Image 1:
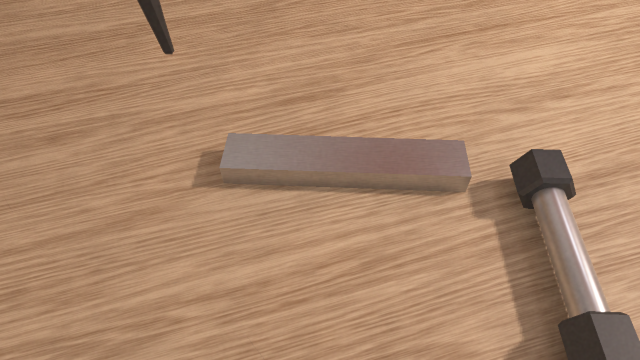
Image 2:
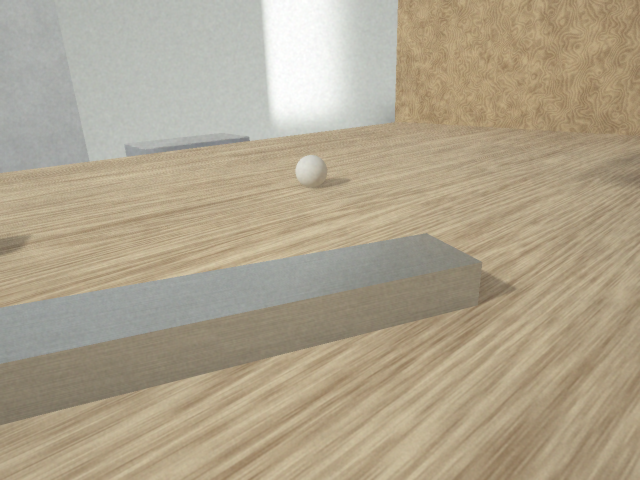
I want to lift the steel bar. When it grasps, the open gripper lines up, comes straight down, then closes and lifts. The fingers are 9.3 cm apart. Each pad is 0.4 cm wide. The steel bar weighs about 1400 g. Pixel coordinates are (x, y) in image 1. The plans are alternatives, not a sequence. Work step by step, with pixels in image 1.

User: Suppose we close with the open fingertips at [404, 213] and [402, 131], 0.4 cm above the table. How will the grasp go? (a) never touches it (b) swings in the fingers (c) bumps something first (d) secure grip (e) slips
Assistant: Way in: clear.
The fingers overlap it by 1.6 cm from their tips.
Width at the pads: 4.0 cm
Once gripped, the pads press on it head-on.
Weight: about 1400 g
Center of mass: [344, 161], 5.2 cm horizontally from the middle of where it's gripped
That's more twist than the pads can resist.
Answer: b

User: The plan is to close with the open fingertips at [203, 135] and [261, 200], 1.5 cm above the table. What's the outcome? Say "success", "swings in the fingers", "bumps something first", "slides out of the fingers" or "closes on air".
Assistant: Way in: clear.
The fingers overlap it by 0.6 cm from their tips.
They meet a corner or a slope.
That's too steep for friction to hold.
Answer: slides out of the fingers
